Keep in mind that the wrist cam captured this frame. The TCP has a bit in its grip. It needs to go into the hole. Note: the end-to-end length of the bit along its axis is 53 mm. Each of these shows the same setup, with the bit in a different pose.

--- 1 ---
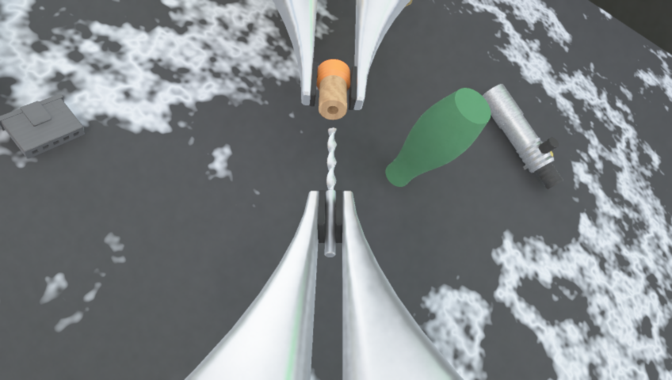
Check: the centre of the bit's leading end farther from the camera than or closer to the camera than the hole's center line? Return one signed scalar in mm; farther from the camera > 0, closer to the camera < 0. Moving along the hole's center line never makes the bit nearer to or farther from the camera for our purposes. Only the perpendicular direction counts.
0.0
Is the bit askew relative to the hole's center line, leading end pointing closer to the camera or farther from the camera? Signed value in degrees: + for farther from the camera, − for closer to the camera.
0
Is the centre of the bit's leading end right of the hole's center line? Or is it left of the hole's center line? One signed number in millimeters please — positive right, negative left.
0.0
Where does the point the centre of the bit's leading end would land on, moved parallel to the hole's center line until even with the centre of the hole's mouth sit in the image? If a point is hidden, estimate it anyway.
(332,110)

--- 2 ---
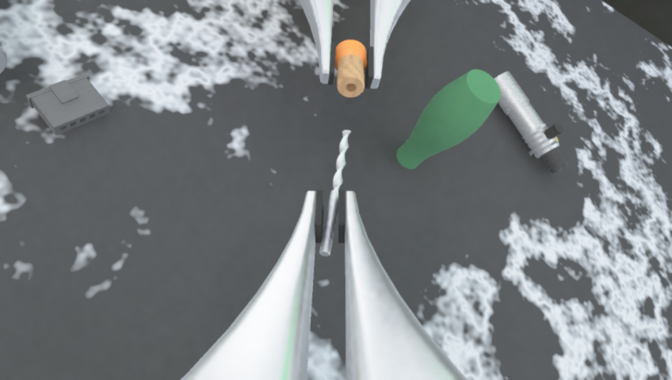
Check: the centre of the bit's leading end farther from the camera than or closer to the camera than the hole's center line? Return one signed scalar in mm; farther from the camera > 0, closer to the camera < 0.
1.2
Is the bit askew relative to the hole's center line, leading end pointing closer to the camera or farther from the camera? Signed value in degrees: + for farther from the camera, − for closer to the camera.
1
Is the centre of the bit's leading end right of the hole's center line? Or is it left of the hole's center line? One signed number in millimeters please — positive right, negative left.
-1.8
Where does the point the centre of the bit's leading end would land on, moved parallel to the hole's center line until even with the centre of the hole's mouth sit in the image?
(346,90)

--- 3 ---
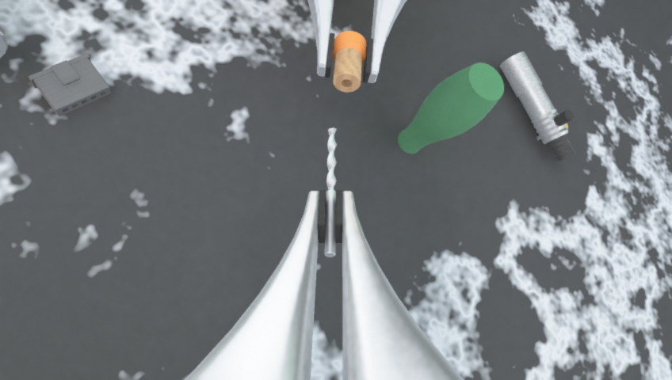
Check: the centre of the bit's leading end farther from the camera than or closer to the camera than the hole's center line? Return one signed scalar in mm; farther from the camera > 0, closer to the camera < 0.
0.4
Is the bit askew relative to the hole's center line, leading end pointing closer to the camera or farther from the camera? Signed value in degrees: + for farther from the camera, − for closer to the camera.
7
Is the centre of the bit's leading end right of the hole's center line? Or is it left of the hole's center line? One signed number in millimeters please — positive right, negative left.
-4.0
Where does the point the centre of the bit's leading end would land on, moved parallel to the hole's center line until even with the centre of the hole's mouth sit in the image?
(336,83)

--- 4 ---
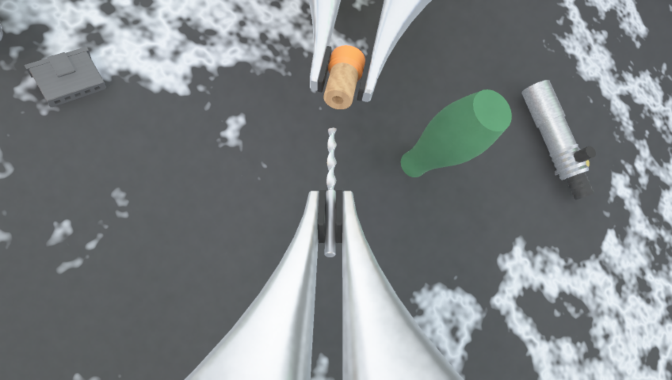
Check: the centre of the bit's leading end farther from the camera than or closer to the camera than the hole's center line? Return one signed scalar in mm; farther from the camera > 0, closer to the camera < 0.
4.1
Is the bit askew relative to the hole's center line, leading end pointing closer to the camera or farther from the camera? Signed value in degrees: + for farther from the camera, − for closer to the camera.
8
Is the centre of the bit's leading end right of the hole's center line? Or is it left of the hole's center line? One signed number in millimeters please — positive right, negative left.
0.8
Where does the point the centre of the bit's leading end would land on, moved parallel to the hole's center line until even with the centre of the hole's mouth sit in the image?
(337,107)

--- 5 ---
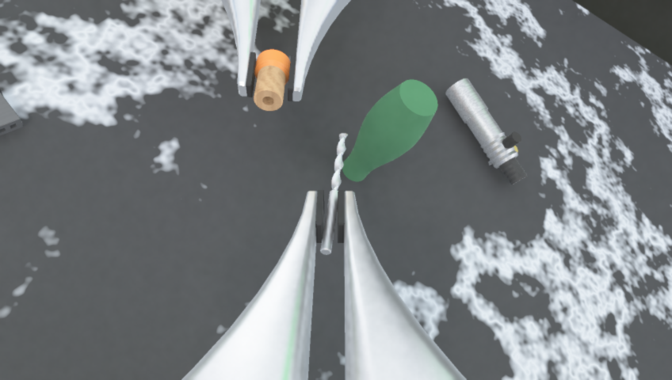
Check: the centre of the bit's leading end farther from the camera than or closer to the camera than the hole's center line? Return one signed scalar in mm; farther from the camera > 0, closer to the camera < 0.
3.9
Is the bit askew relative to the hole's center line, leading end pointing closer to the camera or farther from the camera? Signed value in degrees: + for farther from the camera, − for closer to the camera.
4
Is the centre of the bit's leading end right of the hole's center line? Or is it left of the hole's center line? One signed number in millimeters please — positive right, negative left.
29.2
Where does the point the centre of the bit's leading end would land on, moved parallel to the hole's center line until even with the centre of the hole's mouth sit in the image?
(343,114)

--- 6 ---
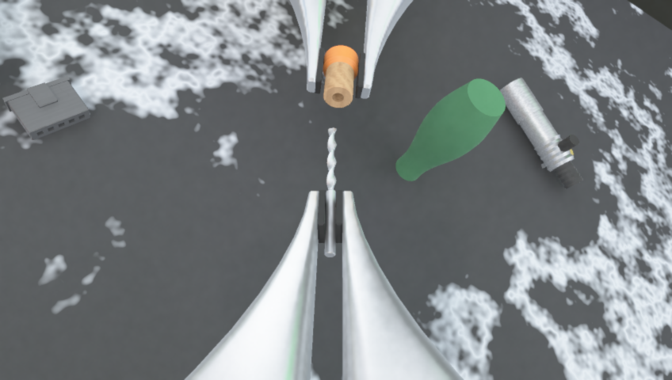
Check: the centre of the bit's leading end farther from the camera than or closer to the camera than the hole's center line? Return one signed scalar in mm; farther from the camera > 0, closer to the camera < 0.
6.7
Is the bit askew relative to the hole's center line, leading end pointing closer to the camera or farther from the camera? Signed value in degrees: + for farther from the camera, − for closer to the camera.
1
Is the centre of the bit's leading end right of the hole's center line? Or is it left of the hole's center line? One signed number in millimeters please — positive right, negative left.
-1.1
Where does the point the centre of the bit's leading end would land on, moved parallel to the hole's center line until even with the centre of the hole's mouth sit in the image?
(334,110)

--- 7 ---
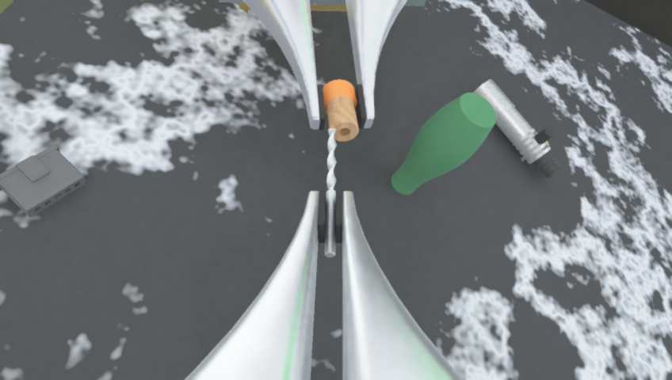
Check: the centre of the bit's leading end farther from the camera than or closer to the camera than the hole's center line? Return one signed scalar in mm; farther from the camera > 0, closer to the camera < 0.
-3.5
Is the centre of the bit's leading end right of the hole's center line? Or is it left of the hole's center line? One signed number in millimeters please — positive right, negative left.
-4.4
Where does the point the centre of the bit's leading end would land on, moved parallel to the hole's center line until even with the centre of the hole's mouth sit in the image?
(332,127)
